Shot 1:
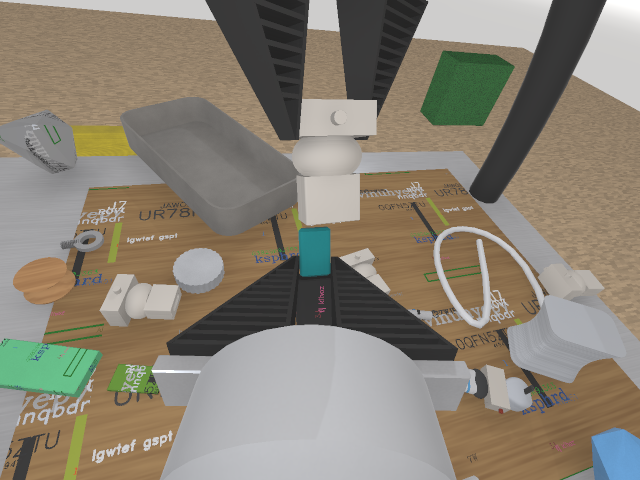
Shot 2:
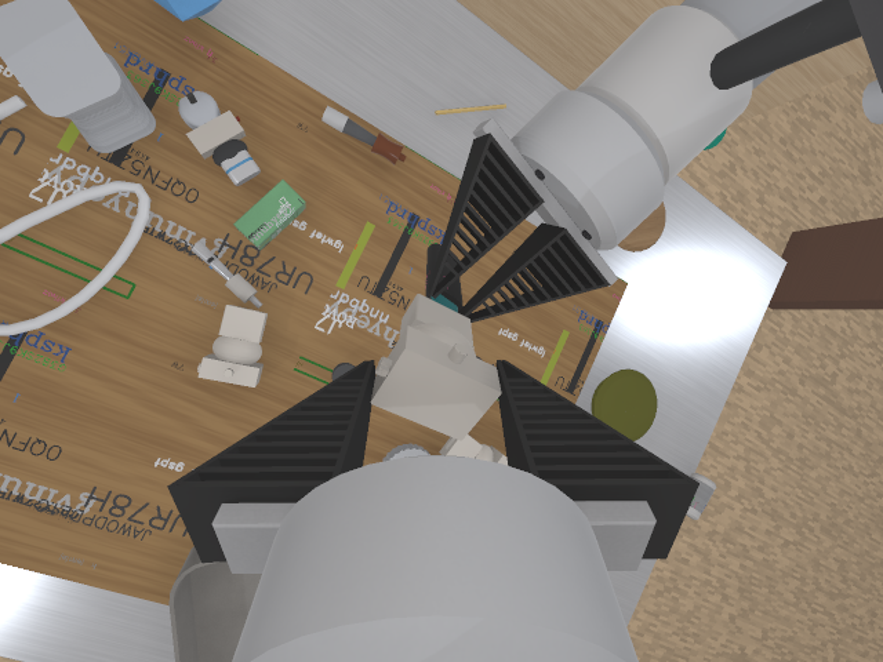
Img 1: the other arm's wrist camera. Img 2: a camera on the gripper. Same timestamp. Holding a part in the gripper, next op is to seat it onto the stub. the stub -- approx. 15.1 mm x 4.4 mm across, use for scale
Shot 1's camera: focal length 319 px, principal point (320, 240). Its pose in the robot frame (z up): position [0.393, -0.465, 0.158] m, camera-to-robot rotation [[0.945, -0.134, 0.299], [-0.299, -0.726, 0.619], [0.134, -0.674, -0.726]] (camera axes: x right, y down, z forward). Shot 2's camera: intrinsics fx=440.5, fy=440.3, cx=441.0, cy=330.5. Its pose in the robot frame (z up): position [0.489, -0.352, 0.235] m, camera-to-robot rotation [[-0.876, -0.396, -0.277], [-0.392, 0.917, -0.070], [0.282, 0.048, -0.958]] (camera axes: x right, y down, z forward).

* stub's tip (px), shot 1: (314, 227)
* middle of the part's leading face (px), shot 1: (328, 219)
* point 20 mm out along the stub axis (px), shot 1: (313, 184)
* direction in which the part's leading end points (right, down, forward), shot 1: [0.03, 0.96, 0.26]
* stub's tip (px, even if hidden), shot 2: (445, 326)
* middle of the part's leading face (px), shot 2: (436, 319)
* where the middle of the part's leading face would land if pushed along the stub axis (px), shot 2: (436, 315)
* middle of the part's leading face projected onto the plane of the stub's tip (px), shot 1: (328, 228)

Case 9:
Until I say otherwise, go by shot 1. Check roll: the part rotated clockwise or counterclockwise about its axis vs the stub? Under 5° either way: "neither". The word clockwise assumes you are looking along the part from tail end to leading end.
counterclockwise

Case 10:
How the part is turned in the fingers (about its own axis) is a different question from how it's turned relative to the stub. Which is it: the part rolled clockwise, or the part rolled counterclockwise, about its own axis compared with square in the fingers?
clockwise

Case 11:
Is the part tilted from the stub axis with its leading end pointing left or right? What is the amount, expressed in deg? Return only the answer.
right, 1°

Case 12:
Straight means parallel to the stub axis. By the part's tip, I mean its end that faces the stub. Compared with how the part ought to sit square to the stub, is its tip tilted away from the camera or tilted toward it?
Toward it

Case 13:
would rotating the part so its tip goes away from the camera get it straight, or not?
yes

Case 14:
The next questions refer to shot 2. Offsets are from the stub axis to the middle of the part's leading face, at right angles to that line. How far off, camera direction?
6 mm too close to the camera.

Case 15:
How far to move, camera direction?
6 mm away from the camera.
